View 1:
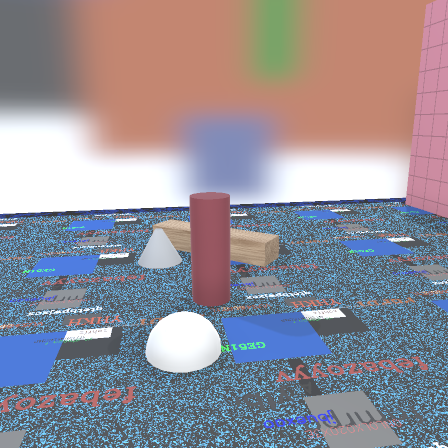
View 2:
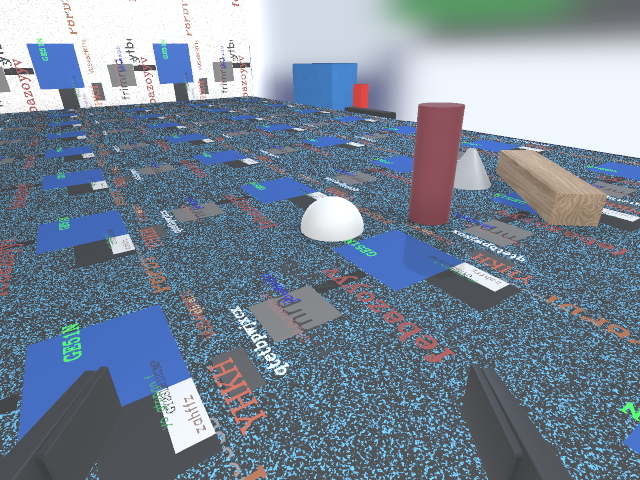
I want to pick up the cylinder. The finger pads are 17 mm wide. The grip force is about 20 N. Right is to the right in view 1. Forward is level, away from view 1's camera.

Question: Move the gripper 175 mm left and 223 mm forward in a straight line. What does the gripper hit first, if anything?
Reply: Nothing
